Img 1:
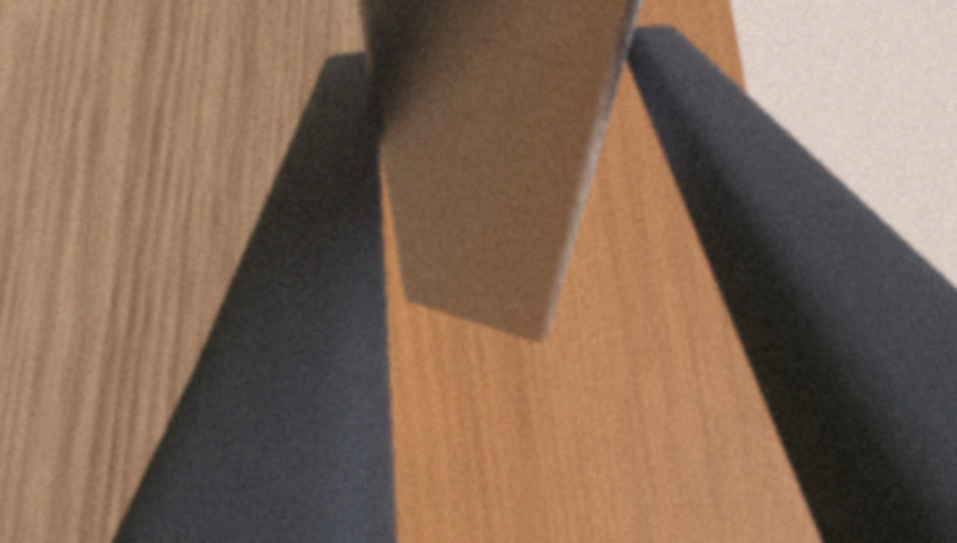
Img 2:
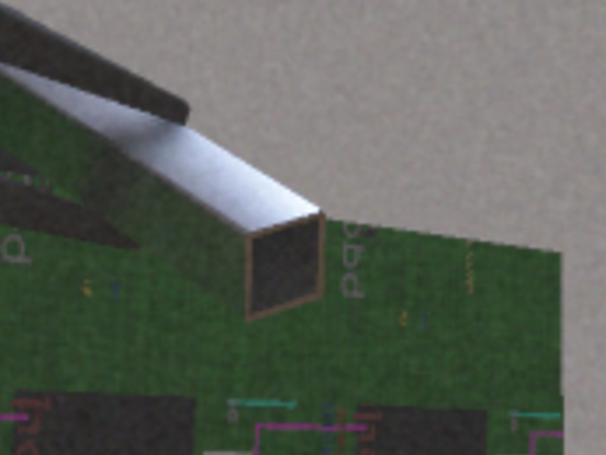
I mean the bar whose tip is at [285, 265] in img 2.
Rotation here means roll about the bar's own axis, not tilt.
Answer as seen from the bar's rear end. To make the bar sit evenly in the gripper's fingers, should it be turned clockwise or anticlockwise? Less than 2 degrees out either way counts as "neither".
anticlockwise
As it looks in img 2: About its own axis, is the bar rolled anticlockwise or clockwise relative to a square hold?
anticlockwise
